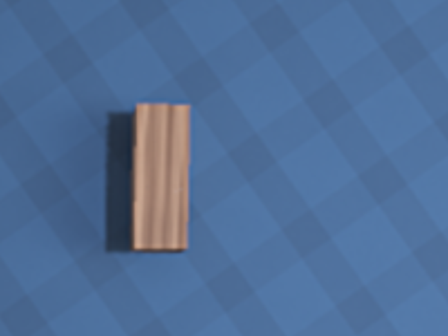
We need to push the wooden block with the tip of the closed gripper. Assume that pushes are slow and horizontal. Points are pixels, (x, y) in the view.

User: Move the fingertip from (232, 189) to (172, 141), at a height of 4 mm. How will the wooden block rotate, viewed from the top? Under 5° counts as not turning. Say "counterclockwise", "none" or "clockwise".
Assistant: counterclockwise

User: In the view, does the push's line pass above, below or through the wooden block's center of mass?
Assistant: Above it

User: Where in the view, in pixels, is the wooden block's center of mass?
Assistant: (159, 180)

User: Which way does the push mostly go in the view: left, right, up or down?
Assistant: left
